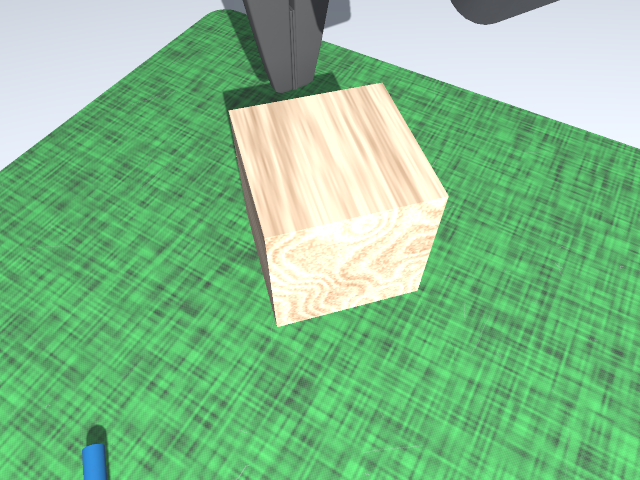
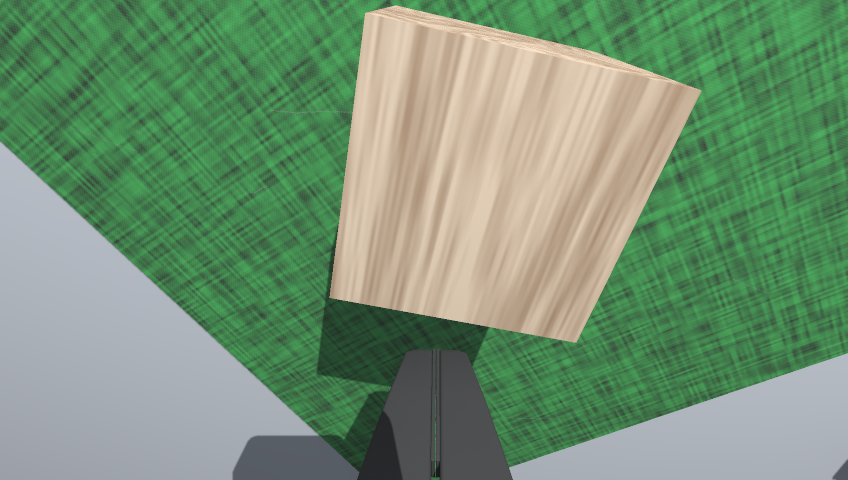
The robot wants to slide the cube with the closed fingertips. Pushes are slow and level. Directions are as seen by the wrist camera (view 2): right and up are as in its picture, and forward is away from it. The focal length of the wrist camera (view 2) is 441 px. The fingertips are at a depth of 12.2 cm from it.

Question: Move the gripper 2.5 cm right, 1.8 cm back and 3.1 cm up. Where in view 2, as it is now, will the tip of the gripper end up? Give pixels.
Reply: [545, 246]

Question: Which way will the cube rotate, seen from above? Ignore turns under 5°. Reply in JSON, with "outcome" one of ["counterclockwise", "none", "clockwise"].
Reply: {"outcome": "counterclockwise"}
